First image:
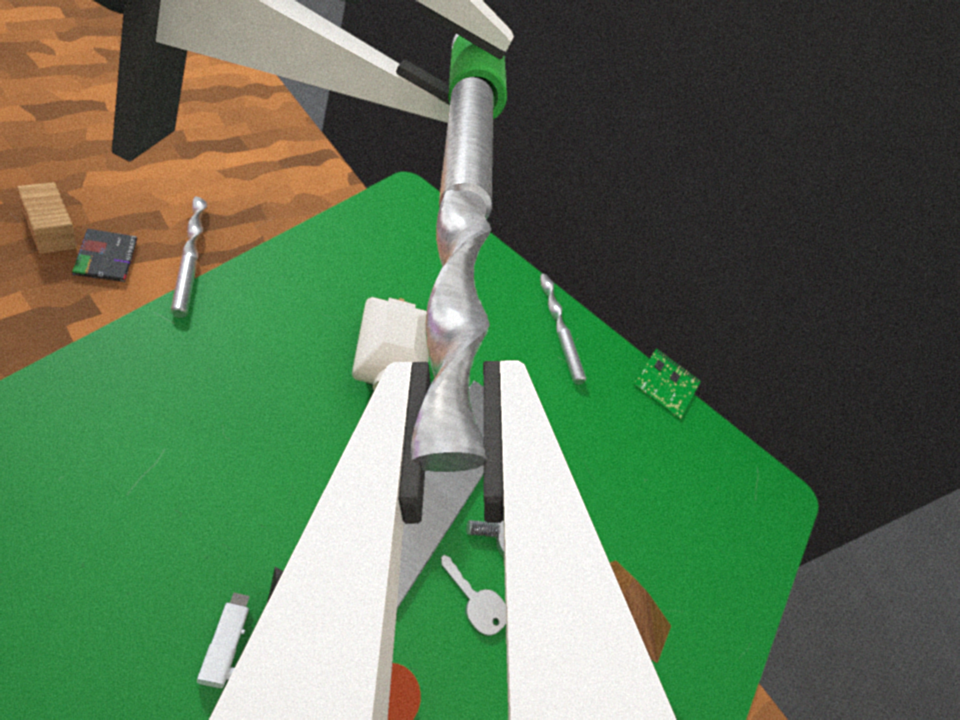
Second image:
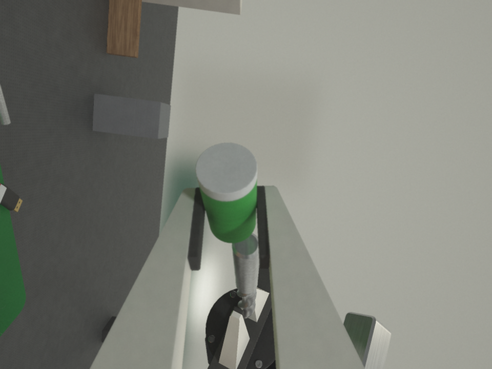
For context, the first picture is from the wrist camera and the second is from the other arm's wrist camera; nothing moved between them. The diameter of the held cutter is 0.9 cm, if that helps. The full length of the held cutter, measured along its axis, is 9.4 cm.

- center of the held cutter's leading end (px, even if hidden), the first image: (472, 96)
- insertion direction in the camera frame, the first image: [0.00, -0.72, 0.69]
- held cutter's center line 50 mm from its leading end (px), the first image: (463, 234)
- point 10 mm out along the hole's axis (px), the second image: (234, 235)
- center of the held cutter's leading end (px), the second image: (246, 244)
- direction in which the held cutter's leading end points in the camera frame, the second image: [0.00, -0.53, -0.85]
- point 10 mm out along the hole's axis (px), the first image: (477, 117)
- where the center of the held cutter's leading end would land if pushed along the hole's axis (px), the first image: (472, 77)
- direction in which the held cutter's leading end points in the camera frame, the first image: [0.02, -0.72, 0.69]
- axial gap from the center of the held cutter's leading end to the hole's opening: 10.0 mm
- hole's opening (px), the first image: (477, 97)
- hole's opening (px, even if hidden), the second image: (232, 221)

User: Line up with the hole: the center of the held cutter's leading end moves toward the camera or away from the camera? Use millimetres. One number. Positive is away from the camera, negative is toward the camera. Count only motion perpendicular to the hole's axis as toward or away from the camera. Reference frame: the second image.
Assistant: 3.2

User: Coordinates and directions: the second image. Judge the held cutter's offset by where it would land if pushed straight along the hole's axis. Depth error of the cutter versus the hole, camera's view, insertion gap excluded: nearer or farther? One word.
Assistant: nearer
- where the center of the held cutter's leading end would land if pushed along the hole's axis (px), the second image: (245, 231)

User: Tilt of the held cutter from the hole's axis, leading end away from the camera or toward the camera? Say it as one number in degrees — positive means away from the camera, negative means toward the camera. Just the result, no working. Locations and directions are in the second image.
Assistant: 1

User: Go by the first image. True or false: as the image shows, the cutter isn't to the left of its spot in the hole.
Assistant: False
